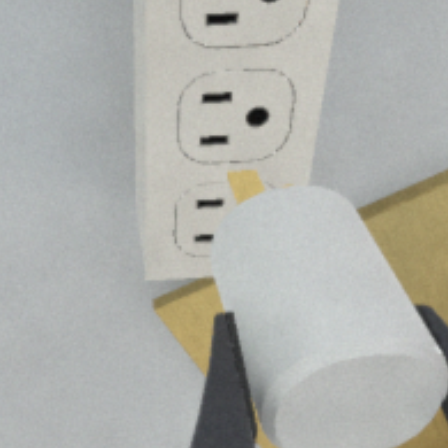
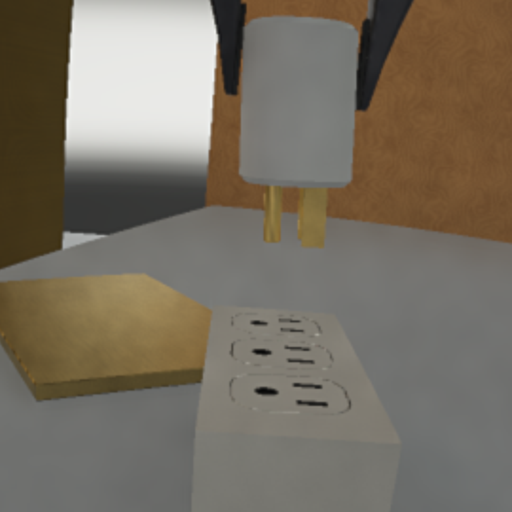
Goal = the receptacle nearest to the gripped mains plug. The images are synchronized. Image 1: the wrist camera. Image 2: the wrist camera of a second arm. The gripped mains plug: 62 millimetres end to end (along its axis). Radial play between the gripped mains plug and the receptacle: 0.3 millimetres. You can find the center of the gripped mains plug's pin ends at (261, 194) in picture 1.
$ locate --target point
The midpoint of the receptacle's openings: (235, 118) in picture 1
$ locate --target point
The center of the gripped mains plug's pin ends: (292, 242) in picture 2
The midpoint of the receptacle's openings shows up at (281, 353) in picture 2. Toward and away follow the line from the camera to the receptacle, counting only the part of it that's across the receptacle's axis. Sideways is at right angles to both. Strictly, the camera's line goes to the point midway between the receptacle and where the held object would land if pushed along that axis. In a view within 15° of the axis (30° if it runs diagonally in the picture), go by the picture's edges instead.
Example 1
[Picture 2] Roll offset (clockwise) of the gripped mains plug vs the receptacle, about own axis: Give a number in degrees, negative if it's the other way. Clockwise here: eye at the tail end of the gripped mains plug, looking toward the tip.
0

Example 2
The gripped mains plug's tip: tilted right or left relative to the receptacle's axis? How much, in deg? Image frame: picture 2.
2° right

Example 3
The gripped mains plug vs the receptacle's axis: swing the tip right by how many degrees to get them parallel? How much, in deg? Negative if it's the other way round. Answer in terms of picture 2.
-2
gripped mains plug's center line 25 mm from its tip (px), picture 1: (292, 264)
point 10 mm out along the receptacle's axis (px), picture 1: (242, 139)
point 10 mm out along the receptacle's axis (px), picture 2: (284, 320)
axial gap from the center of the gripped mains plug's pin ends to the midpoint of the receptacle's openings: 33.1 mm
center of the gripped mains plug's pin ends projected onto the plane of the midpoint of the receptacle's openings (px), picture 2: (281, 353)
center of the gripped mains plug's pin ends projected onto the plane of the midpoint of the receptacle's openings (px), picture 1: (234, 118)
